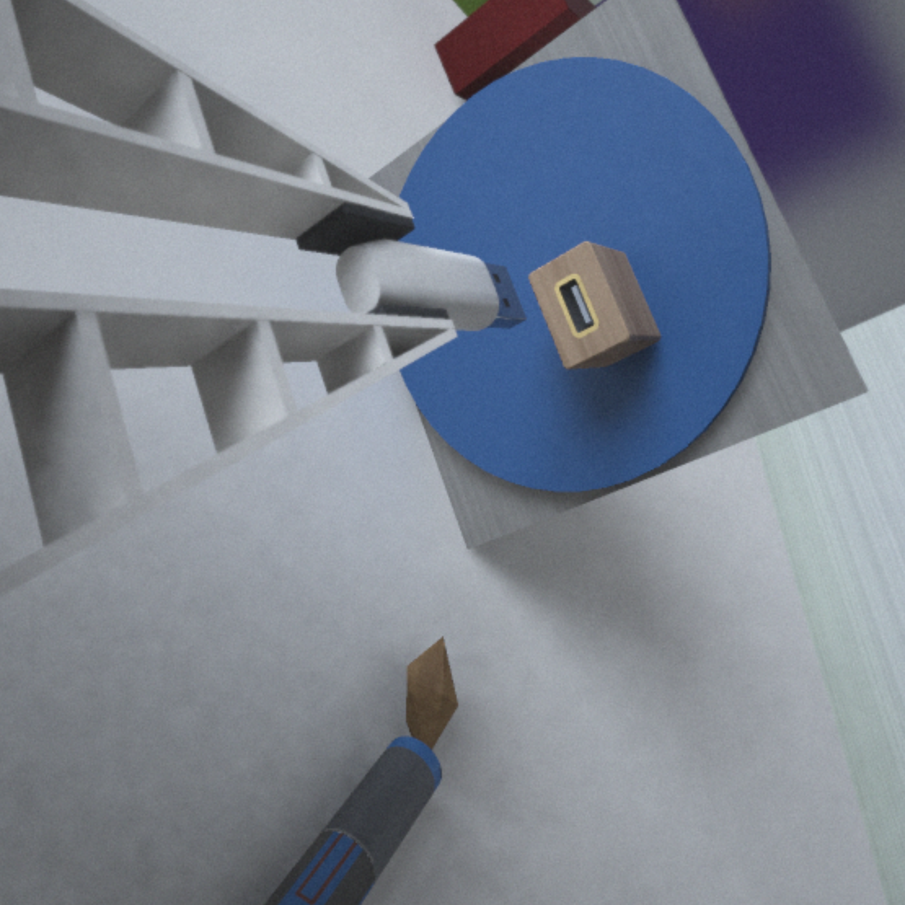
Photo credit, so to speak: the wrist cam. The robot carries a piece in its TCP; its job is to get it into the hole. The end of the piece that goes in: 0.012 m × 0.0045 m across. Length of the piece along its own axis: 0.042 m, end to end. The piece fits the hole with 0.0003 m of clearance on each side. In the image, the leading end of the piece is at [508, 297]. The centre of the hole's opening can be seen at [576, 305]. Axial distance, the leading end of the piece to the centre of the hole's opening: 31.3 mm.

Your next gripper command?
It's lined up and straight, so guide it straight in.
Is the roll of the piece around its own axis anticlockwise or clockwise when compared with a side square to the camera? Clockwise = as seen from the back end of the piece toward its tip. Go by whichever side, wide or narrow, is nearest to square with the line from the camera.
Anticlockwise
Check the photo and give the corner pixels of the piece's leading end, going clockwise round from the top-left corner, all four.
[489, 276], [506, 265], [527, 319], [510, 329]
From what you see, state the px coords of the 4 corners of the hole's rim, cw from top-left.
[558, 287], [575, 277], [595, 324], [577, 333]
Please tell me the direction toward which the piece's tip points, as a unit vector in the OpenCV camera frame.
[0.45, 0.00, 0.89]
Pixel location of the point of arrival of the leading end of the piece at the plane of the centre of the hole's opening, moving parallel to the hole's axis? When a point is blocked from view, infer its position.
[577, 305]
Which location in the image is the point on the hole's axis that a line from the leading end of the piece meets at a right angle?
[507, 298]
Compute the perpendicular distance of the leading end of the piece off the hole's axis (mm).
0 mm
